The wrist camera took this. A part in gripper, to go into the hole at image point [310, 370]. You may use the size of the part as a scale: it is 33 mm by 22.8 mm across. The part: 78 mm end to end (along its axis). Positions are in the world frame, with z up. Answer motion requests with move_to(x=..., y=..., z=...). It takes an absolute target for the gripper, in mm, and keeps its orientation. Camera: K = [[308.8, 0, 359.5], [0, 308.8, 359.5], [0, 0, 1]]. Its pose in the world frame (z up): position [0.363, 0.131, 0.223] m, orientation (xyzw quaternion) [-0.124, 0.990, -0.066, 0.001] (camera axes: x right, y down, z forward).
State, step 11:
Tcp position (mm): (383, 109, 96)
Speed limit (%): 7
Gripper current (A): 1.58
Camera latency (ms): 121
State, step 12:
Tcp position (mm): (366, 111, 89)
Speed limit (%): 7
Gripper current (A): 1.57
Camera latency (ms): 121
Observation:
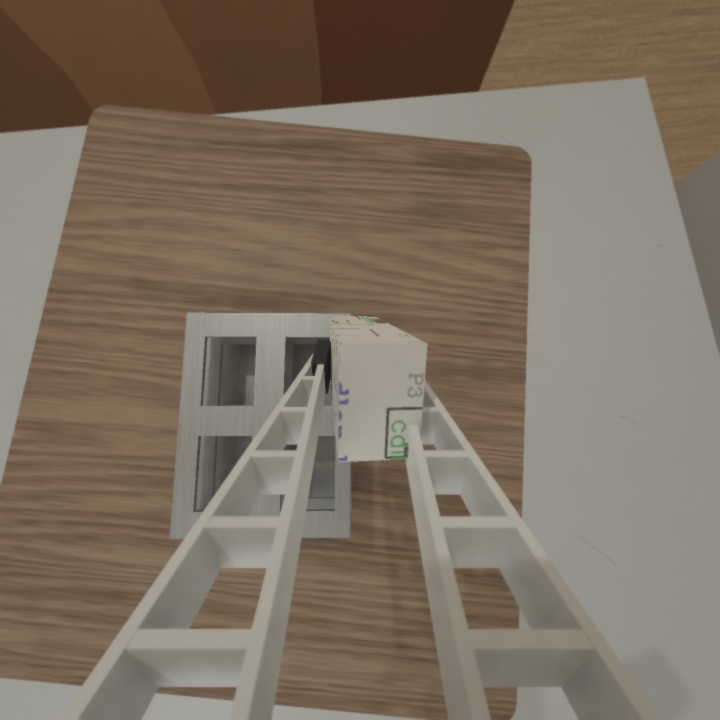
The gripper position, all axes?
(366, 111, 89)

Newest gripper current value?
1.57 A

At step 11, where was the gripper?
(383, 109, 96)

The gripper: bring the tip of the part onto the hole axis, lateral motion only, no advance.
move_to(x=388, y=126, z=89)
